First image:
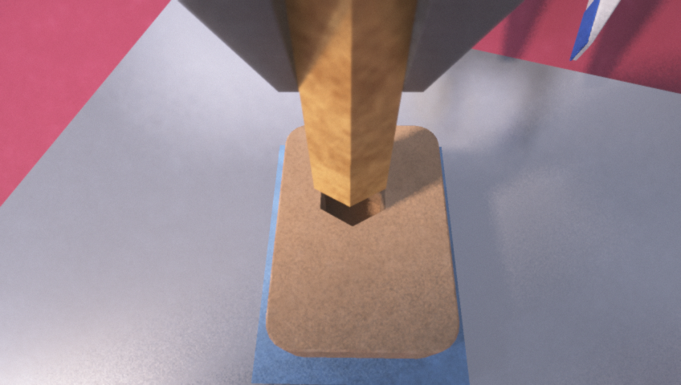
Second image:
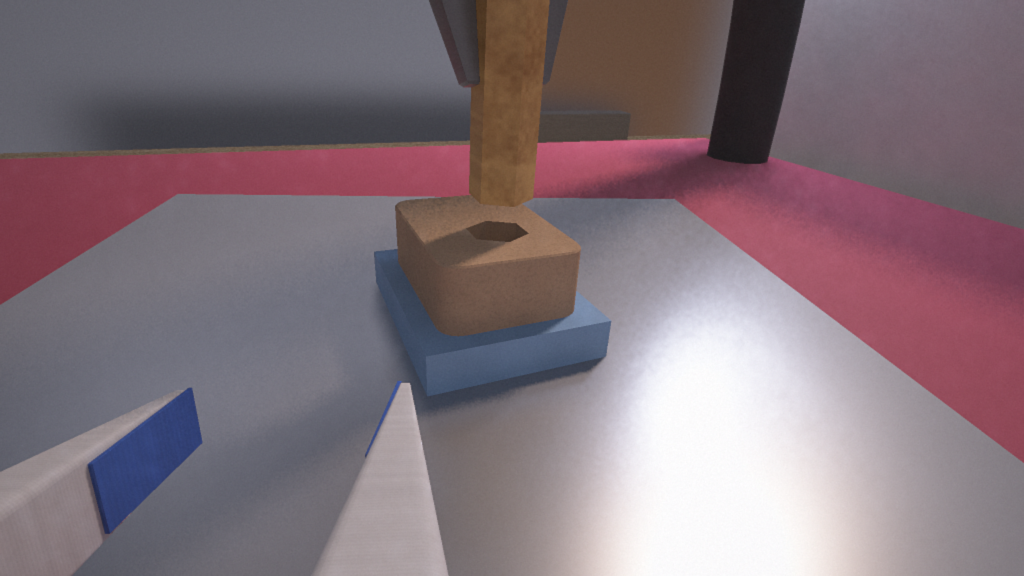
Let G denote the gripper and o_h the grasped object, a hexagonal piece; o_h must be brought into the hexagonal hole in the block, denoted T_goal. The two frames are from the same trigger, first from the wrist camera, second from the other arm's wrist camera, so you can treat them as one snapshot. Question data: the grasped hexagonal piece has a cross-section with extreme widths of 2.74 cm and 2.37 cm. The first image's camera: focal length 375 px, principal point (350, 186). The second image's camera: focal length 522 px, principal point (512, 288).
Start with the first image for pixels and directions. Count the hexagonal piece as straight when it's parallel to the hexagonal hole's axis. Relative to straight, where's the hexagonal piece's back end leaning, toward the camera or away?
It's leaning away from the camera.

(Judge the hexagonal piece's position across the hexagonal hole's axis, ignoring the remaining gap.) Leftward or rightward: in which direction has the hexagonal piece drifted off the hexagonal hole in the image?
Leftward

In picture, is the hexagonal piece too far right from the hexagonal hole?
No
